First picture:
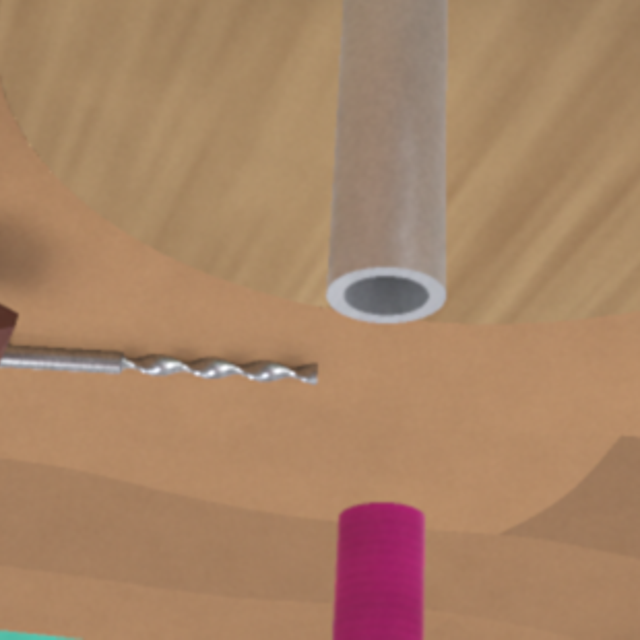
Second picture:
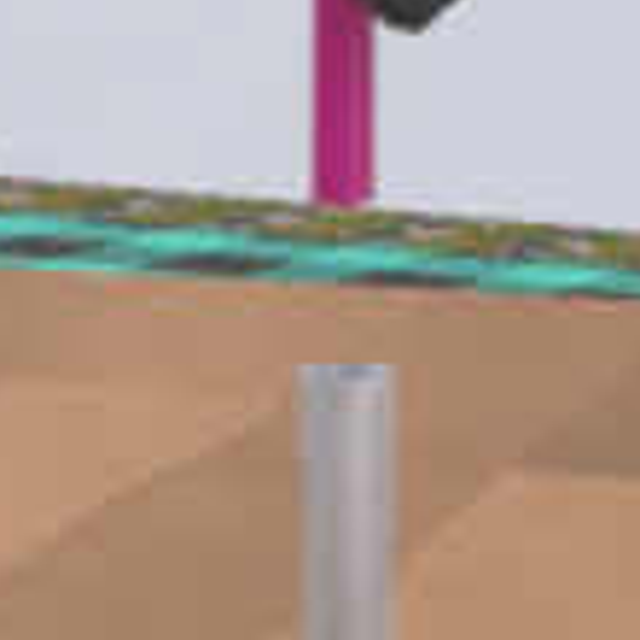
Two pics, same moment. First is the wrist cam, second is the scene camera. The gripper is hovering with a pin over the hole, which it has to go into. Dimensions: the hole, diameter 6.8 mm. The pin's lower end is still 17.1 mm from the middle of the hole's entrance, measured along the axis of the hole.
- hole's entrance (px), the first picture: (386, 296)
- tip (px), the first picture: (381, 518)
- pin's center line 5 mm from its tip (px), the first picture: (379, 591)
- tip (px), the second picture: (342, 200)
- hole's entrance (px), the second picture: (344, 371)
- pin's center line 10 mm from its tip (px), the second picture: (343, 99)
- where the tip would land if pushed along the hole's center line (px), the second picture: (343, 372)
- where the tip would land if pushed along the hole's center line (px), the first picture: (388, 297)
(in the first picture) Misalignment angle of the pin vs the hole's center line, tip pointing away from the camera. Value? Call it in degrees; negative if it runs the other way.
0
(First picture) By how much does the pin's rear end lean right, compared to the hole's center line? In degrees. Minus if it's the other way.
0
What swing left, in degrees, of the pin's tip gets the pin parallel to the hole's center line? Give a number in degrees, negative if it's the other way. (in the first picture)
0
